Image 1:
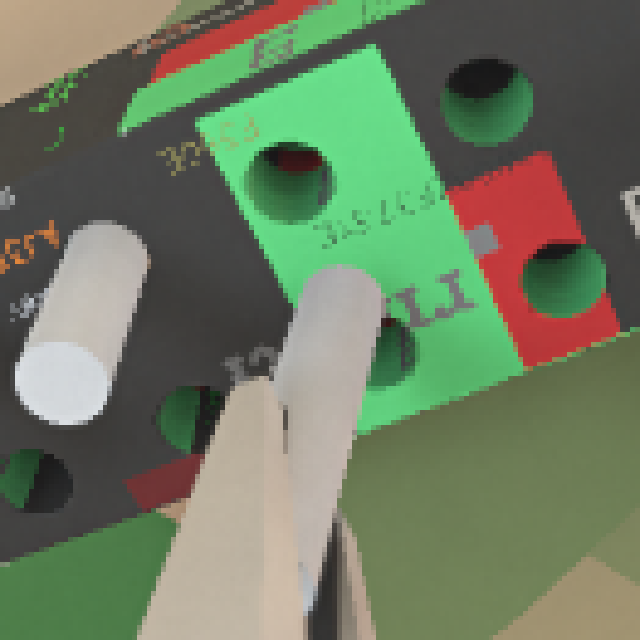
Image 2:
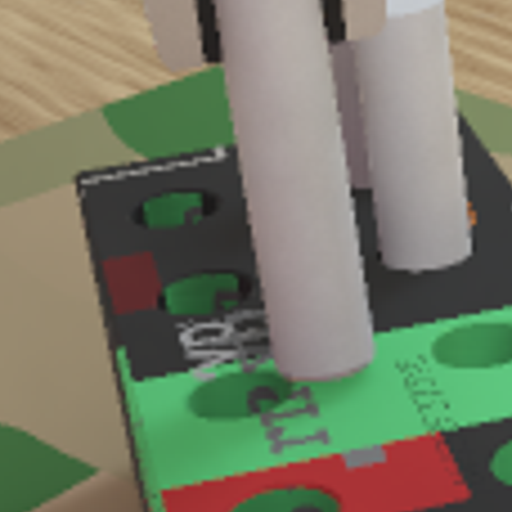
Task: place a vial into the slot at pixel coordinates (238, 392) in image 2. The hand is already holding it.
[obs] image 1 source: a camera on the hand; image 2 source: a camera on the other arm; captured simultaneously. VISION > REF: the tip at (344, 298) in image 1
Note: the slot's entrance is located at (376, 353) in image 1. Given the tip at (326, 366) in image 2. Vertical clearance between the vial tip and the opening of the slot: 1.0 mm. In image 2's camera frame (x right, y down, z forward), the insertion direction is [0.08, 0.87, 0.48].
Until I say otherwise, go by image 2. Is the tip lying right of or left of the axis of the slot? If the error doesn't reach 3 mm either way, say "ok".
right
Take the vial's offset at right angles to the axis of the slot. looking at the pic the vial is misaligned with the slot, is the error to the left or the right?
to the right
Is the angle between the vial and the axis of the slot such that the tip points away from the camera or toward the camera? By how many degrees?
toward, 8°
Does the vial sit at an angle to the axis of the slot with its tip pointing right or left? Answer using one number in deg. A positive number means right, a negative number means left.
1
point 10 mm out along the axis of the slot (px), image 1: (376, 386)
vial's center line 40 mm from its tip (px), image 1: (299, 451)
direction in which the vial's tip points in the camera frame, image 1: [0.17, -0.52, 0.84]
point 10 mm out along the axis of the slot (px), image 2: (226, 322)
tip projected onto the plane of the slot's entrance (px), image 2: (327, 372)
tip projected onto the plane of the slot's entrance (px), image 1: (344, 295)
